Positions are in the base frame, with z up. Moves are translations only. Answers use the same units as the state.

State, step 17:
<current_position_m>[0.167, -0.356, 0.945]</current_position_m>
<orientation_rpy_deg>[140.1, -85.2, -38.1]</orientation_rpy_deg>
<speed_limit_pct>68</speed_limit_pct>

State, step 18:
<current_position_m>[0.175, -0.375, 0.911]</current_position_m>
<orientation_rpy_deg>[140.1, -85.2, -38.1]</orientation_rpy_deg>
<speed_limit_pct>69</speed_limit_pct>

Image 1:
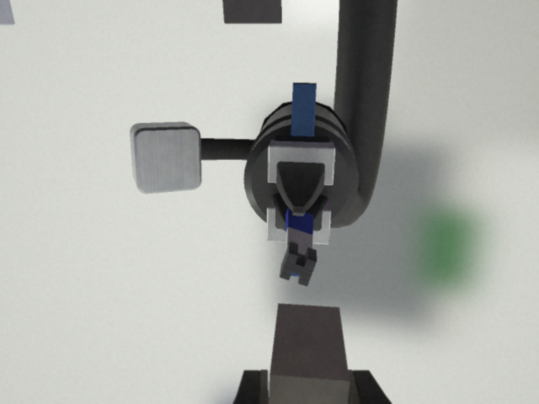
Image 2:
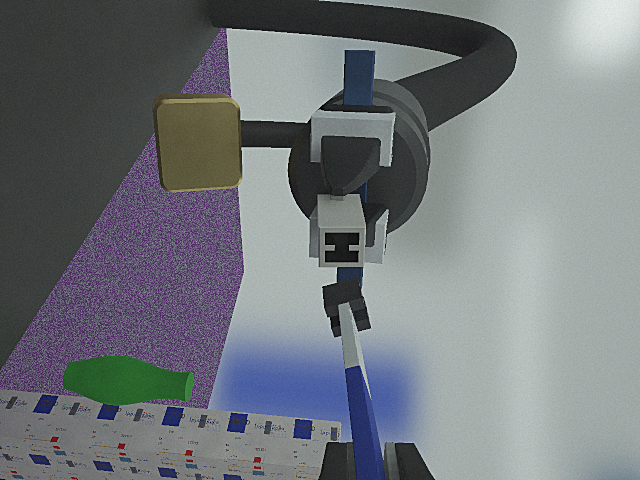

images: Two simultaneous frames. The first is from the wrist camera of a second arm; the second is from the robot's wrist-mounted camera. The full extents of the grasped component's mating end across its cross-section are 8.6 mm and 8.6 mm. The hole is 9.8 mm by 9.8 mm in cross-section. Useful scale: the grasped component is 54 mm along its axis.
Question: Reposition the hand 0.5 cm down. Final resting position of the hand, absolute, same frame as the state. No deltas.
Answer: [0.175, -0.375, 0.906]
